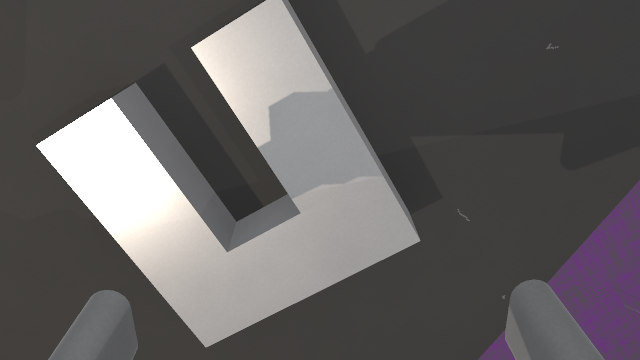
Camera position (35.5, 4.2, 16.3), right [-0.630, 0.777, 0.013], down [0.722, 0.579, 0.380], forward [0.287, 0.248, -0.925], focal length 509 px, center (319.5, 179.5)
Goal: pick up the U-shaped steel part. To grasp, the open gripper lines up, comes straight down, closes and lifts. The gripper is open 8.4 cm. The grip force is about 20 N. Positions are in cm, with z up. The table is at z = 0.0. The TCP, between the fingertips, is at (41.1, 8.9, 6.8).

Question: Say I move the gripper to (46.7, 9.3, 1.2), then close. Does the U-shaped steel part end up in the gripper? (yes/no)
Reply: no
